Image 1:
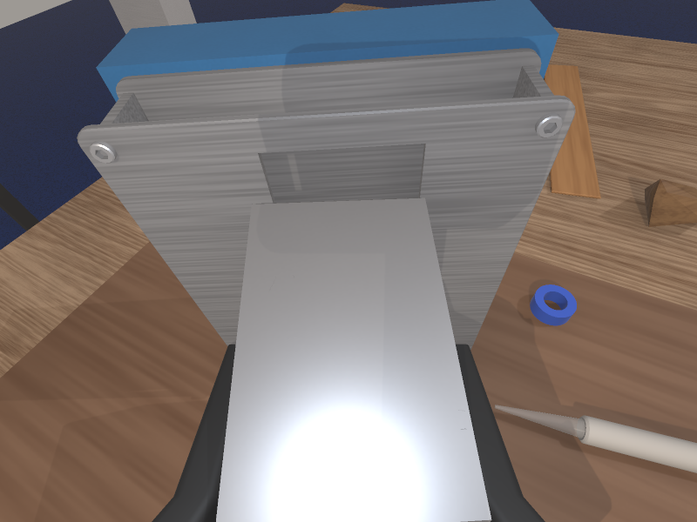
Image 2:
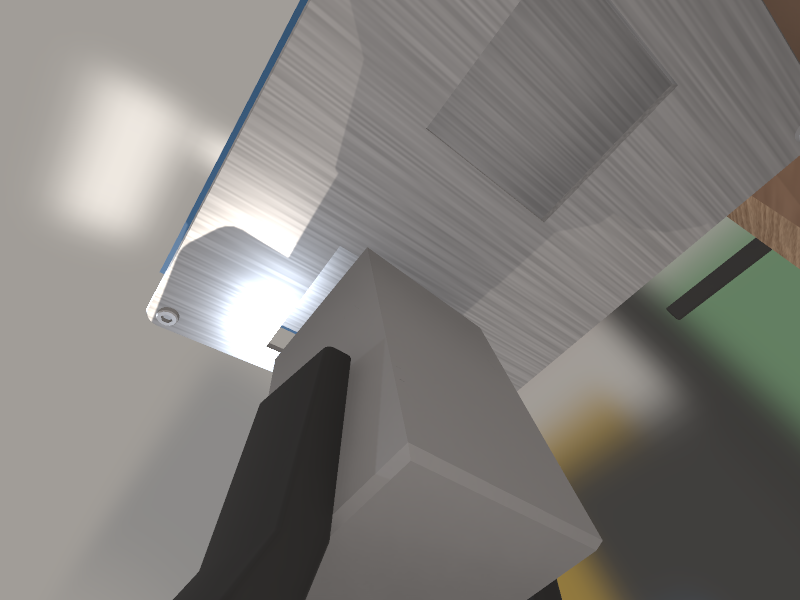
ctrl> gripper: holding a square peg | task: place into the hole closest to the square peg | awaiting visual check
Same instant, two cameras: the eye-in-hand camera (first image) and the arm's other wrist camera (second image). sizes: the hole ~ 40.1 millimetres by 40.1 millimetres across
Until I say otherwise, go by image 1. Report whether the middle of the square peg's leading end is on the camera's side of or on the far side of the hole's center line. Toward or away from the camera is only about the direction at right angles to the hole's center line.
far side
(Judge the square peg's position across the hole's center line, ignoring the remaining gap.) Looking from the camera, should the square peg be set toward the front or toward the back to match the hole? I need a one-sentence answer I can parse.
It should be set toward the front.
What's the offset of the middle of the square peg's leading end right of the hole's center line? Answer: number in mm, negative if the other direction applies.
-1.7
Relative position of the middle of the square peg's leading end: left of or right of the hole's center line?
left
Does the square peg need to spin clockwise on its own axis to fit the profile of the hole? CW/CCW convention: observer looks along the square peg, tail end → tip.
no
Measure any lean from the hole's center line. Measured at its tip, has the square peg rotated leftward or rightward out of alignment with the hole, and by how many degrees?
Leftward, 3°
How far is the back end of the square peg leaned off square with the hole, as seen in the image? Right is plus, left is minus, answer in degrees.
3°
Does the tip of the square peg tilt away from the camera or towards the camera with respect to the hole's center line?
towards
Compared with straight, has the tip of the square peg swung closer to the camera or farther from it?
closer
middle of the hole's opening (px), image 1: (346, 209)
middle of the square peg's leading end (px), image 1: (340, 245)
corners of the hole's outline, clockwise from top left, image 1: (257, 153), (425, 143), (413, 251), (289, 257)
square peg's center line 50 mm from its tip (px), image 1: (349, 445)
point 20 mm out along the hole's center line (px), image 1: (346, 266)
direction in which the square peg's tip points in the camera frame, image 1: [-0.05, -0.85, 0.52]
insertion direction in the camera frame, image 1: [0.00, -0.79, 0.62]
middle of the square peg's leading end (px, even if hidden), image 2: (379, 340)
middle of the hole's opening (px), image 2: (361, 329)
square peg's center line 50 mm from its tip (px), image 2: (408, 501)
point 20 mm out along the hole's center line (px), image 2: (363, 379)
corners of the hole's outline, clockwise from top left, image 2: (339, 245), (455, 313), (377, 394), (265, 346)
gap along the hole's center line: 8.6 mm
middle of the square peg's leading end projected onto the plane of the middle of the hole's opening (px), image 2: (377, 321)
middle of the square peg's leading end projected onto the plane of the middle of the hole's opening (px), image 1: (340, 222)
